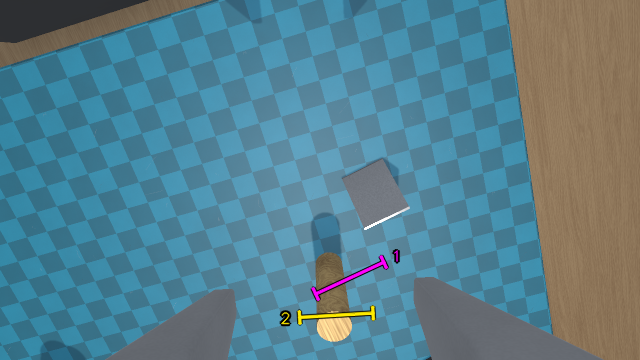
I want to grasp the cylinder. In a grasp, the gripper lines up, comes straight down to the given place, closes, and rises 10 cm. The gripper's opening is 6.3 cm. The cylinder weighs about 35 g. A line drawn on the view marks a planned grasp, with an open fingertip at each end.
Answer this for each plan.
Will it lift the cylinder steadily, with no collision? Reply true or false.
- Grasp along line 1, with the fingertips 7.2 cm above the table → false
